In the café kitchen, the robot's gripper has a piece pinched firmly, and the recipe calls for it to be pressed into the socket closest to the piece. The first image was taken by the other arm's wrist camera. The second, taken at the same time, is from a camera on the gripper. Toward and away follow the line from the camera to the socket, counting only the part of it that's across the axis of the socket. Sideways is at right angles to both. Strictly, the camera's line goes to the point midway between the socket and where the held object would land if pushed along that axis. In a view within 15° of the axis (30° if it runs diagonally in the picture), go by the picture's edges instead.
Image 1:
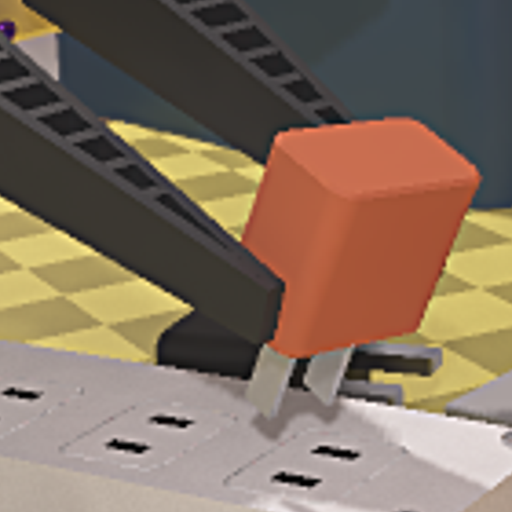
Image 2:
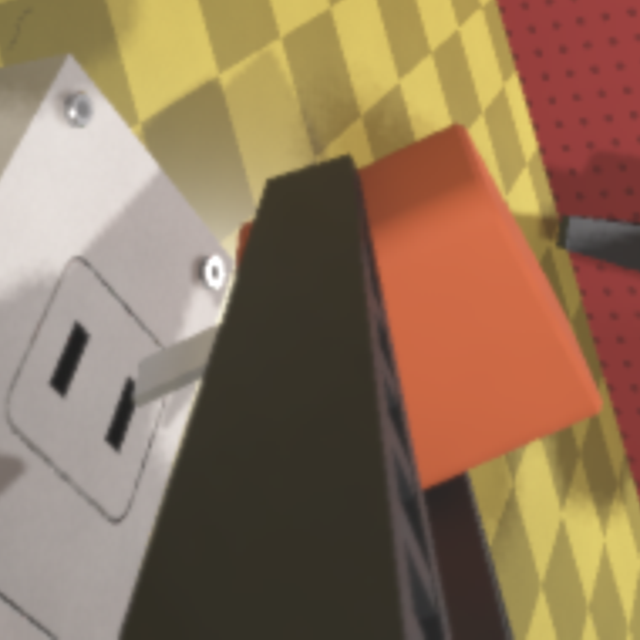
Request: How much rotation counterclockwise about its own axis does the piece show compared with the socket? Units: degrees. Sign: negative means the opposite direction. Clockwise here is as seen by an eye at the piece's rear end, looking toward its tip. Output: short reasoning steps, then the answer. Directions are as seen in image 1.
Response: Across its tip, its midline runs from (276, 390) to (300, 412)
Matched to the socket, that would run from (273, 391) to (303, 411)
So it's rolled about 16° clockwise
Answer: -16

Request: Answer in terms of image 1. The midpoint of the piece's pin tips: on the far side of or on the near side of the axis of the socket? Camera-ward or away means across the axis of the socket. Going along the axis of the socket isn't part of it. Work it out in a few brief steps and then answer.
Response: Image 1: tip at (288, 401), socket at (316, 466)
Image 2: tip at (163, 425), socket at (97, 386)
Let g be the gap along the axis, d the offset away from image 1's camera, and s the offset to the right in image 1
s ≈ -4.0 mm
In image 1 it looks 10.9 mm out along the axis: 0.92 g + 0.39 d = 10.9
In image 2 it looks 8.1 mm out along the axis: 0.76 g - 0.64 d - 0.05 s = 8.1
Solving: g = 11.4 mm, d = 1.1 mm
Answer: far side

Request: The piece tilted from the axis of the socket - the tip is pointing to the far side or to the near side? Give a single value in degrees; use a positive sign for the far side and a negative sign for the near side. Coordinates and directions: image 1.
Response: 14

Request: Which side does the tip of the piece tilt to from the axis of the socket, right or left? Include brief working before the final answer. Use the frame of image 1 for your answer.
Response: Tip at (288, 401)
30 mm back along its center line: (344, 251)
If it were straight, that would be at (278, 226)
The difference has a component of 64.1 px right
At about 6.36 px/mm, that's 64.1 / 6.36 = 10.1 mm
Its rear end leans asin(10.1 / 30) = 20° that way, so its tip points left
Answer: left
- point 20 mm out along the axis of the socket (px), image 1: (310, 353)
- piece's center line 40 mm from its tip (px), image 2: (465, 287)
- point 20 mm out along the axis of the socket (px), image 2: (228, 386)
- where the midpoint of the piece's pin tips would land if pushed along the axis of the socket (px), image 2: (90, 424)
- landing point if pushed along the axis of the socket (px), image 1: (292, 464)

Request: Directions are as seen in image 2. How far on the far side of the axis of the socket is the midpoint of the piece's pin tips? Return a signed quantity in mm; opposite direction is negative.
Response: -0.8

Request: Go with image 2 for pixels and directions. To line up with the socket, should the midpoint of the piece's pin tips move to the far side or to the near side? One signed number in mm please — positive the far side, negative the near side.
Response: 0.8

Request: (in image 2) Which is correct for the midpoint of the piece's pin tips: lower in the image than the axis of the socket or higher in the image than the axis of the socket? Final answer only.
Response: lower
